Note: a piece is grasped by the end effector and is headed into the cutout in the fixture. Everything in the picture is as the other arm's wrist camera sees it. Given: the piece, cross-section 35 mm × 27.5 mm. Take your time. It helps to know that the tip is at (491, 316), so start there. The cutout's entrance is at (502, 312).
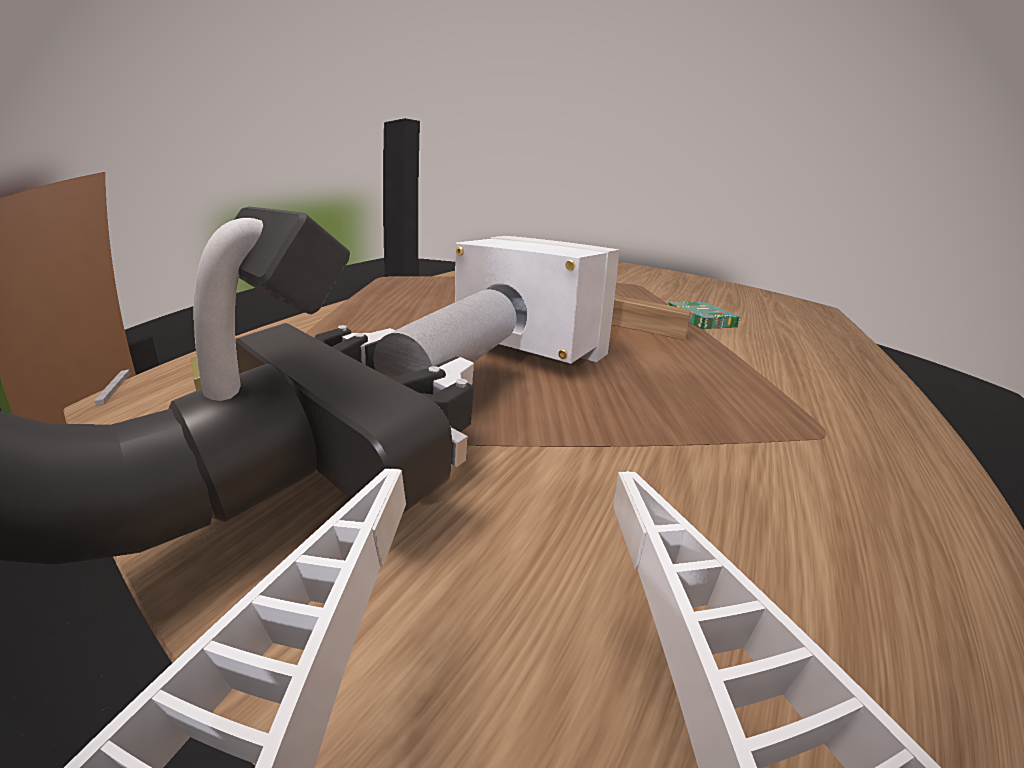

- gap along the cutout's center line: 18.6 mm
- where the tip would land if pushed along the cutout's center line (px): (507, 310)
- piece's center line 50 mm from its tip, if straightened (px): (437, 335)
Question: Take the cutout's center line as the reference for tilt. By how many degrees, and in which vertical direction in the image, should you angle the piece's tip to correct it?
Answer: 5° down
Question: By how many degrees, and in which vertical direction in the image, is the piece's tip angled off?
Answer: 5° up
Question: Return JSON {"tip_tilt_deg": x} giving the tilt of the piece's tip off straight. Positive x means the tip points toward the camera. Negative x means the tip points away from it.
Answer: {"tip_tilt_deg": -10}
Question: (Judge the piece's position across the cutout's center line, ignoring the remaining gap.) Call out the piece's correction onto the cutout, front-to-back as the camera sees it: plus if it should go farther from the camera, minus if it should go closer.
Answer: +4.7 mm
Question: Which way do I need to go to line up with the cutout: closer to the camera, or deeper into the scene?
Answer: Deeper into the scene.
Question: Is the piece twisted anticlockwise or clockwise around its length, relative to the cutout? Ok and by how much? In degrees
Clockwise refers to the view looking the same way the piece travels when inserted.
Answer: clockwise, 5 degrees
